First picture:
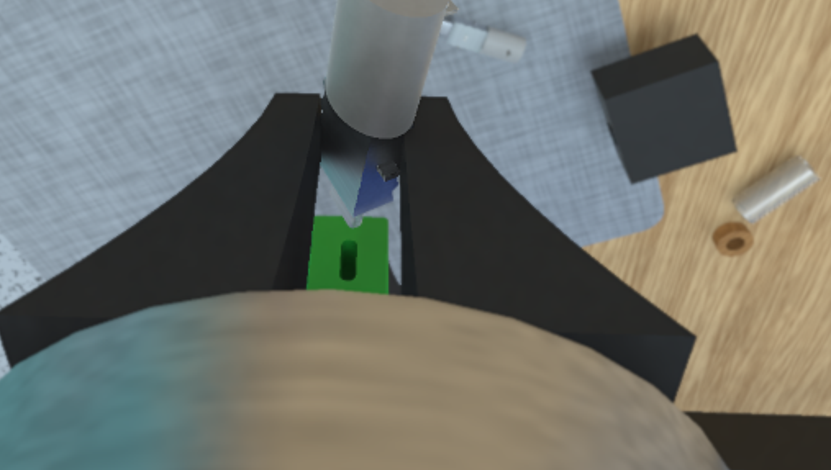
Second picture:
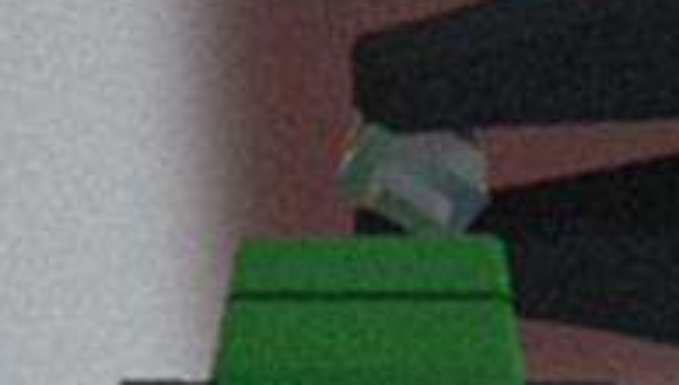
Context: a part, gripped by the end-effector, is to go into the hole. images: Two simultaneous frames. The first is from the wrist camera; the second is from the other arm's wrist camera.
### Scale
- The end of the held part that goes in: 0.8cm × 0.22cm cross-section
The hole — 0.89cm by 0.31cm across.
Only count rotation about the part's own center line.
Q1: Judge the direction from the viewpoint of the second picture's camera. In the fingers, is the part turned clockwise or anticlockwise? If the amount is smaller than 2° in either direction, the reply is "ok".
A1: Clockwise
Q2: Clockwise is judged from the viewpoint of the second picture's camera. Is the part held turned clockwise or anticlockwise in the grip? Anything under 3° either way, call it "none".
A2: Clockwise
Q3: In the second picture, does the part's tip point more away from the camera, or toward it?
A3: Toward
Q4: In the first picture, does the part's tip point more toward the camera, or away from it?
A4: Away
